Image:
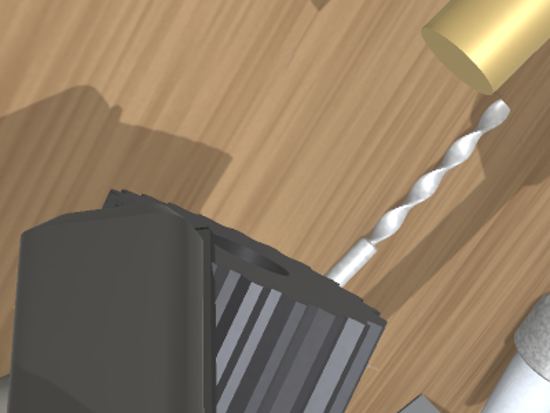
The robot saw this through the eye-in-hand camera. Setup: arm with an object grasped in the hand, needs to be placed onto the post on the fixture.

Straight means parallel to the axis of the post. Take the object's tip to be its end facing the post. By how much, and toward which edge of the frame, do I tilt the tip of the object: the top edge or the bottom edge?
20.0° toward the bottom edge
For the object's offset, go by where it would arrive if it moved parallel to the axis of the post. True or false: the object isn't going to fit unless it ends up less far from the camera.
True
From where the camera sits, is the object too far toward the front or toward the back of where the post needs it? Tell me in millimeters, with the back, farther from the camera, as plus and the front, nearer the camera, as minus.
+2.3 mm
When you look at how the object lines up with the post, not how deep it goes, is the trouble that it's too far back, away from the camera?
Yes
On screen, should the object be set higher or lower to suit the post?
lower
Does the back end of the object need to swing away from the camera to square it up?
No
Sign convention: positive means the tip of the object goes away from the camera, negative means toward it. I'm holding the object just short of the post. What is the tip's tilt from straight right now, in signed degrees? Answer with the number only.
-7.3
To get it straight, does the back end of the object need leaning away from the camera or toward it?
Toward the camera
